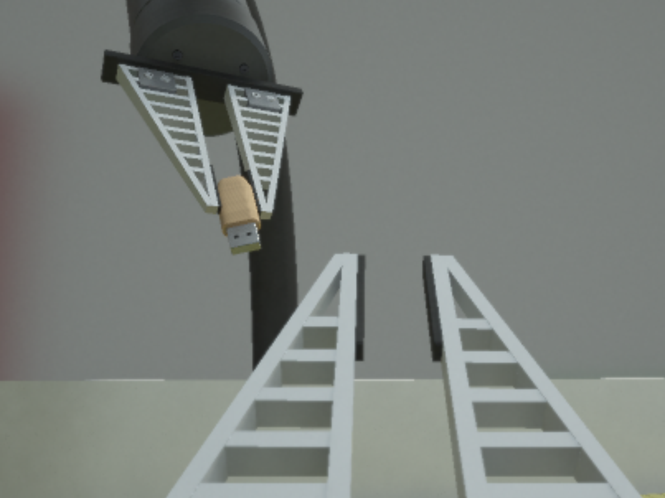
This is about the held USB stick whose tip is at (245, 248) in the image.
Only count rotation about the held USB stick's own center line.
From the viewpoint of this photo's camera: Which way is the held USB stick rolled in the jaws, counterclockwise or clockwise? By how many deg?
Counterclockwise, 25 degrees

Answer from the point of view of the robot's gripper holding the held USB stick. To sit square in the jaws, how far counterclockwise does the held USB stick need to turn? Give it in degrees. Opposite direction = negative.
25
